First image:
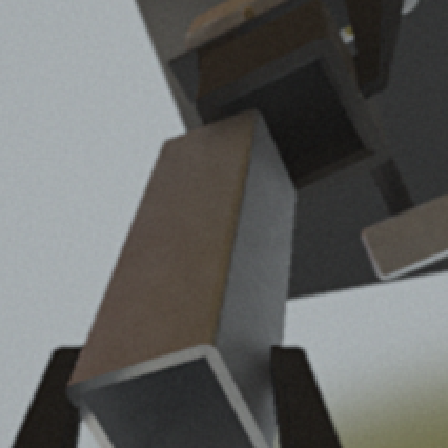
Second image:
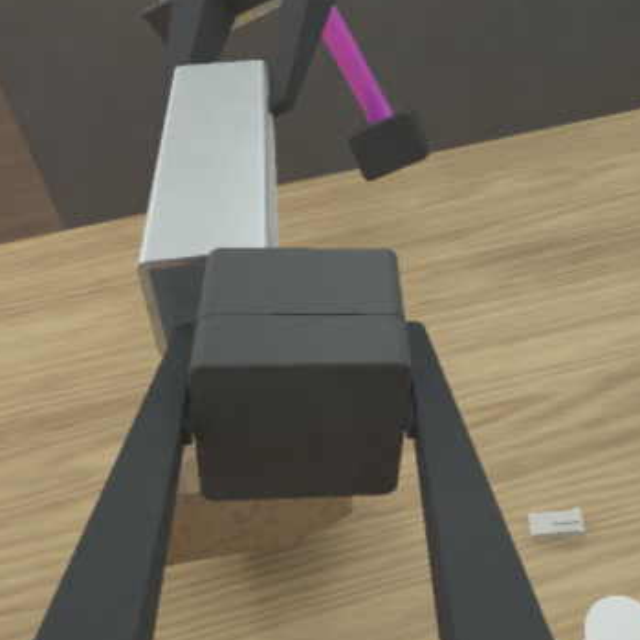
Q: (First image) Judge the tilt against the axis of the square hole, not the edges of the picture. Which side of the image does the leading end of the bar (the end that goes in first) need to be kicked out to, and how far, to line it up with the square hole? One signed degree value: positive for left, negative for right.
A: 4.1°
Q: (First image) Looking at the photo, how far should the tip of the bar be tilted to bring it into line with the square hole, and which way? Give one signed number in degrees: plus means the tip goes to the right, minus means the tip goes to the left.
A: -4.1°
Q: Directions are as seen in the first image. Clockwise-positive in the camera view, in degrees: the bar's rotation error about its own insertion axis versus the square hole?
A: 5.5°
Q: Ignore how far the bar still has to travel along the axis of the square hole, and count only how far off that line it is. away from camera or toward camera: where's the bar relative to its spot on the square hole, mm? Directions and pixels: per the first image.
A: away from camera, 10.8 mm
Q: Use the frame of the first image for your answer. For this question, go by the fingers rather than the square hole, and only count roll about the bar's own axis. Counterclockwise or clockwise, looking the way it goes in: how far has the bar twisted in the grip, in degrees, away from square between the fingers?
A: counterclockwise, 25.8 degrees
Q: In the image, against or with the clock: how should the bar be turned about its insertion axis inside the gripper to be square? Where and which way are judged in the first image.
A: with the clock
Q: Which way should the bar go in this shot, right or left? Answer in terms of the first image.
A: It should go right.
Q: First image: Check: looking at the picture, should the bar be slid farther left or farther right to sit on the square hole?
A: Farther right
